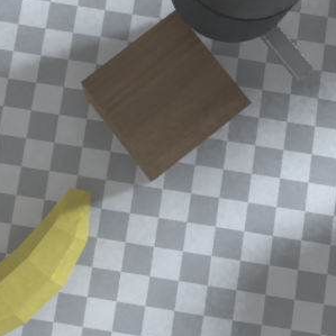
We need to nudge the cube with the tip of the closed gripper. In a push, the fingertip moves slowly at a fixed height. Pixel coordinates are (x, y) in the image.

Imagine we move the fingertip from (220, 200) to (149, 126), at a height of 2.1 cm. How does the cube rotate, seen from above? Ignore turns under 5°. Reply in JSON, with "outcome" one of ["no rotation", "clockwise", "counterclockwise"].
{"outcome": "clockwise"}
